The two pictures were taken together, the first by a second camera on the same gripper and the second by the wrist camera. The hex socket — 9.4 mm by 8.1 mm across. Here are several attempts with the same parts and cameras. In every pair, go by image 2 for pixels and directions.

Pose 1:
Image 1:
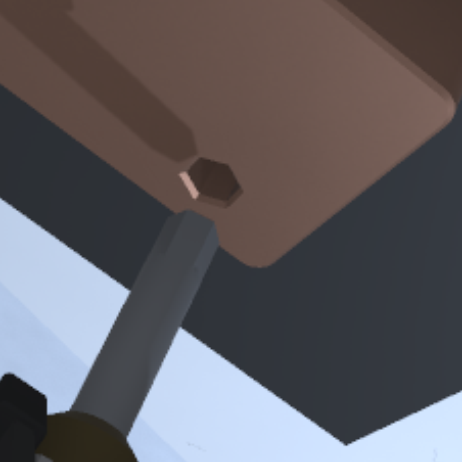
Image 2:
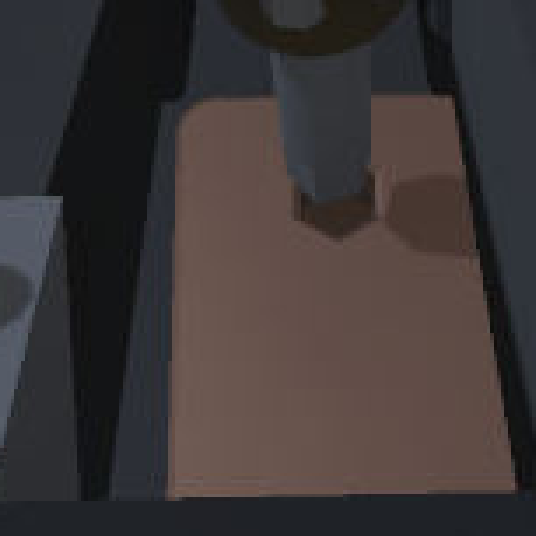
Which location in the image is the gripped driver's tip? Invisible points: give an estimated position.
(329, 166)
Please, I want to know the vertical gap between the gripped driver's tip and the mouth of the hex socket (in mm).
10

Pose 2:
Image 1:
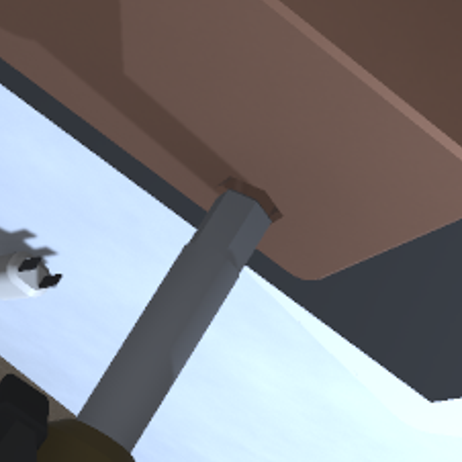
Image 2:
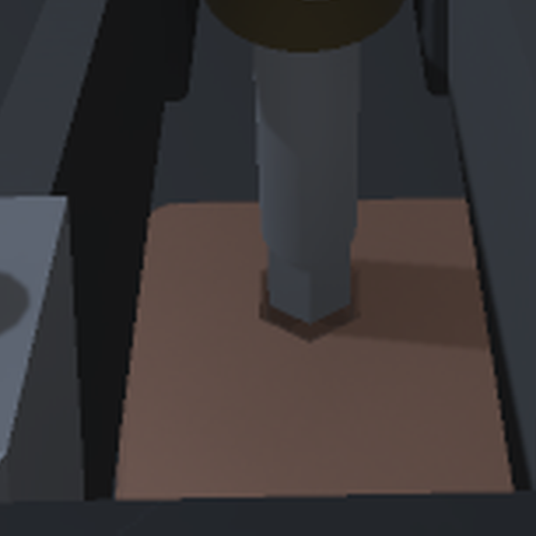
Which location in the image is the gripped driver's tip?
(309, 287)
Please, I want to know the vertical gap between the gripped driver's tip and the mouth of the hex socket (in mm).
1

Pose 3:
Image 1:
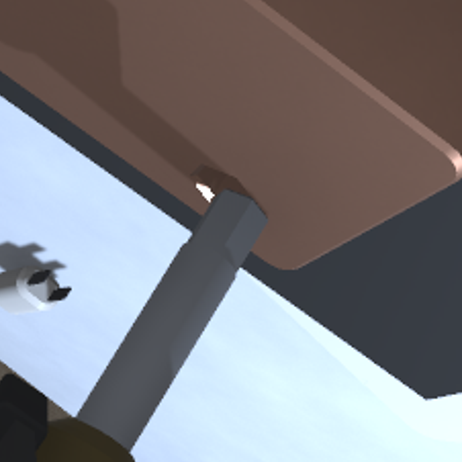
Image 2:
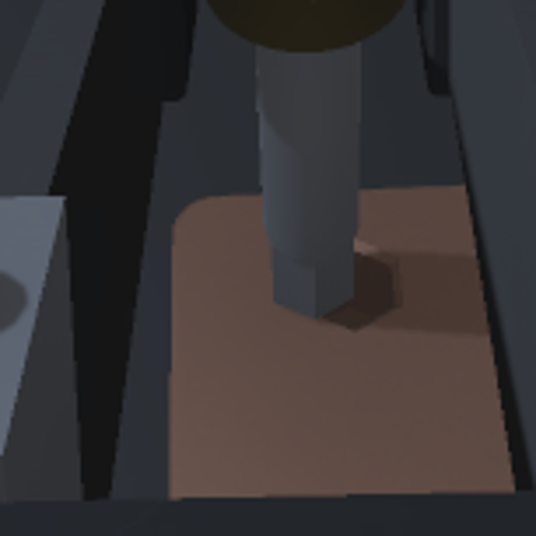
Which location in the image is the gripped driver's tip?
(312, 283)
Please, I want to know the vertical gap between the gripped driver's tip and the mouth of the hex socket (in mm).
0

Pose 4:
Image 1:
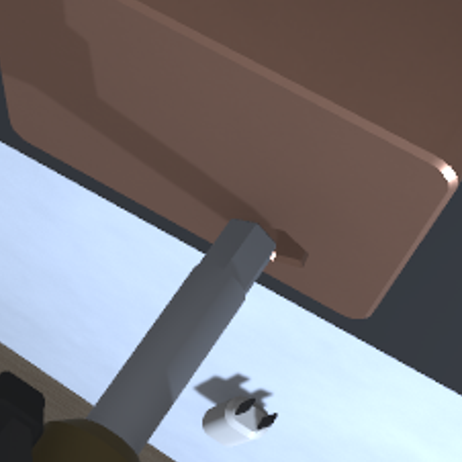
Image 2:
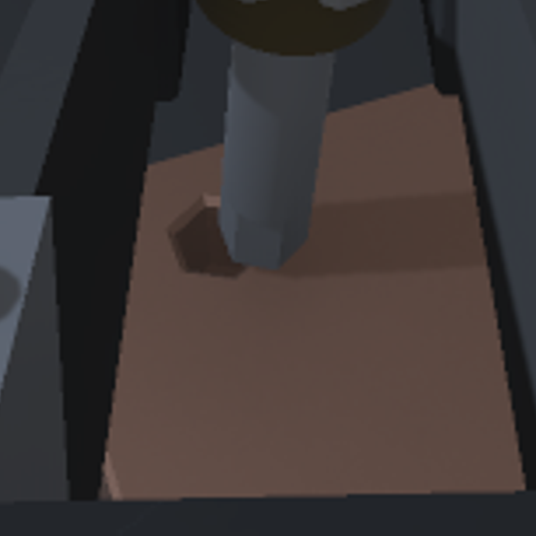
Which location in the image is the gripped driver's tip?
(262, 234)
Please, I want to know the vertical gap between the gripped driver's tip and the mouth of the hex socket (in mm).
2
